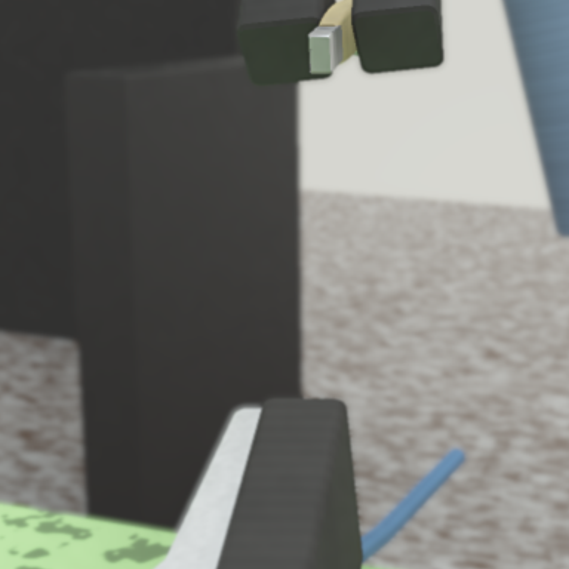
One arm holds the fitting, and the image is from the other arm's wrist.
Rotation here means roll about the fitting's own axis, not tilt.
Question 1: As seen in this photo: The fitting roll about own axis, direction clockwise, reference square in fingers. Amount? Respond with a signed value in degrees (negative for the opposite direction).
+6
